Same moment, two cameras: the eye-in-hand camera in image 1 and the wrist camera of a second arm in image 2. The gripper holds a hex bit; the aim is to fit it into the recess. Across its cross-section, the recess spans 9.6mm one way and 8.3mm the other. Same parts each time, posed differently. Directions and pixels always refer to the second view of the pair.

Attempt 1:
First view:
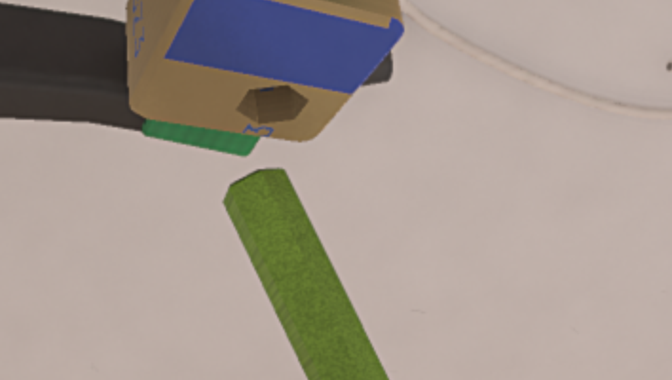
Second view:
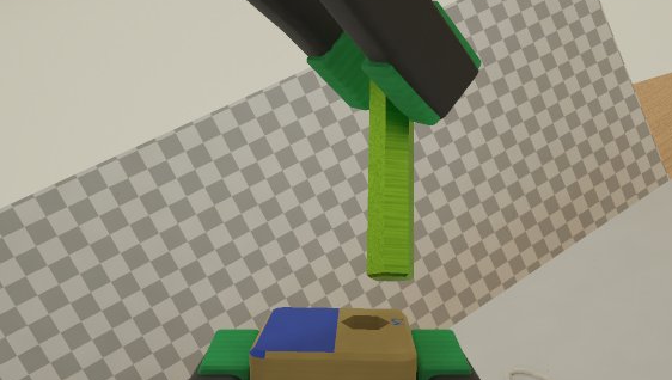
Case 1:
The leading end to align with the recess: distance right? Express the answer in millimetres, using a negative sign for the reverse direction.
-4.6
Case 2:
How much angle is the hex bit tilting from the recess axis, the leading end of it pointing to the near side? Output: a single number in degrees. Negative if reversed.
22

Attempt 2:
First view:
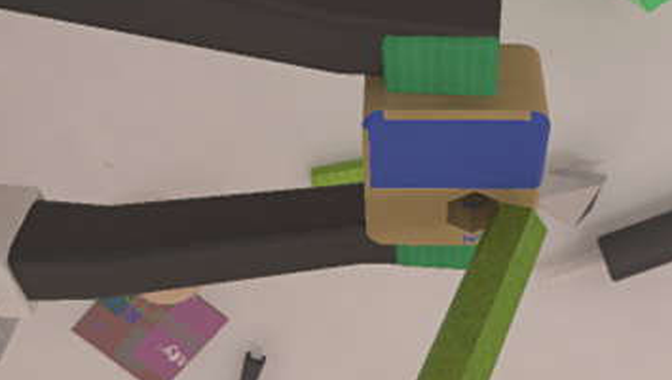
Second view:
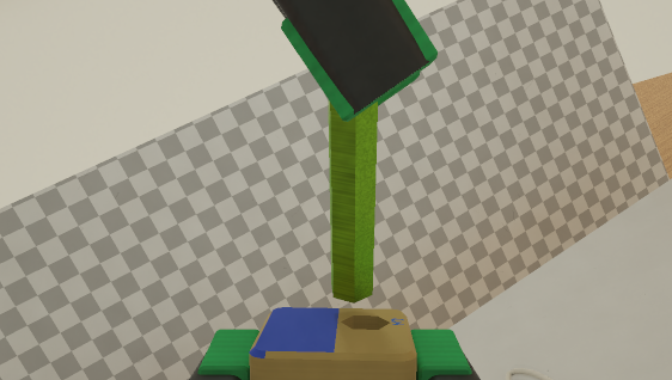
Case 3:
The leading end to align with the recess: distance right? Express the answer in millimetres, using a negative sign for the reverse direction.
2.8
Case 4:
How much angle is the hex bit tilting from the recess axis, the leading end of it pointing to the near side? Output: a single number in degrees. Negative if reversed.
-21

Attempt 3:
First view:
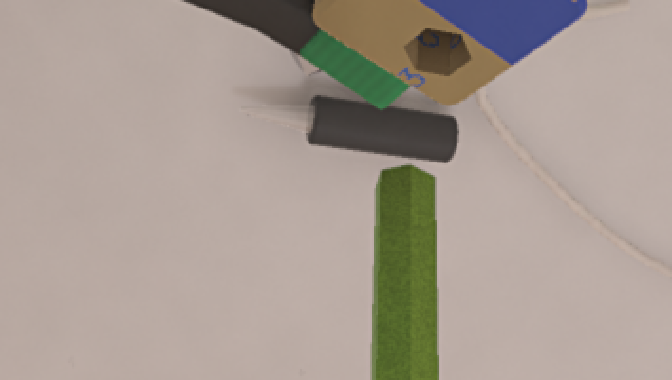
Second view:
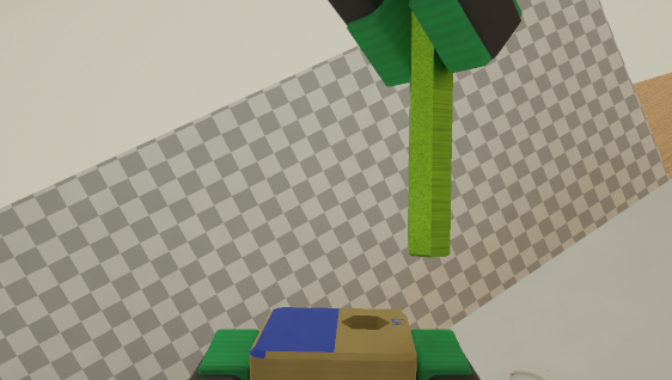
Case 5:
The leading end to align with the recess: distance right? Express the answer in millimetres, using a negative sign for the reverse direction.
-11.9
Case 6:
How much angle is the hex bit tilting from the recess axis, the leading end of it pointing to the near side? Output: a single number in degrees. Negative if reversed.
5

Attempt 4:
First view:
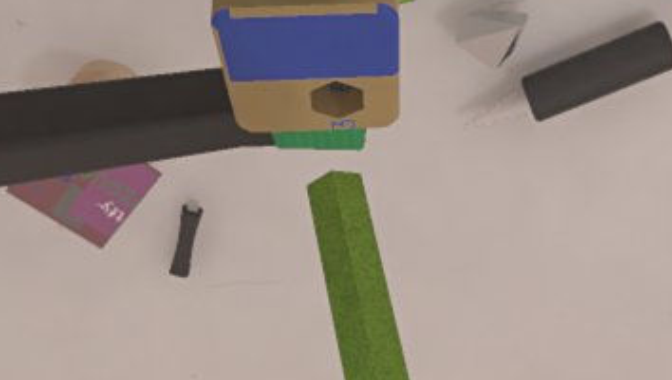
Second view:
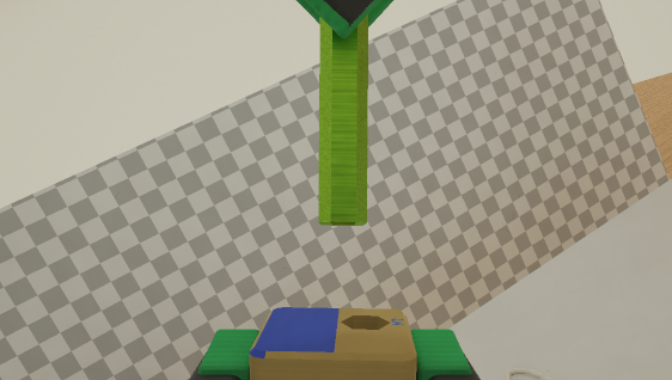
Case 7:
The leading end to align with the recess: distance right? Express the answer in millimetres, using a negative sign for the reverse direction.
4.5
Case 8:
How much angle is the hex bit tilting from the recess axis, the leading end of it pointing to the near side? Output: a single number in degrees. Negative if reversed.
10
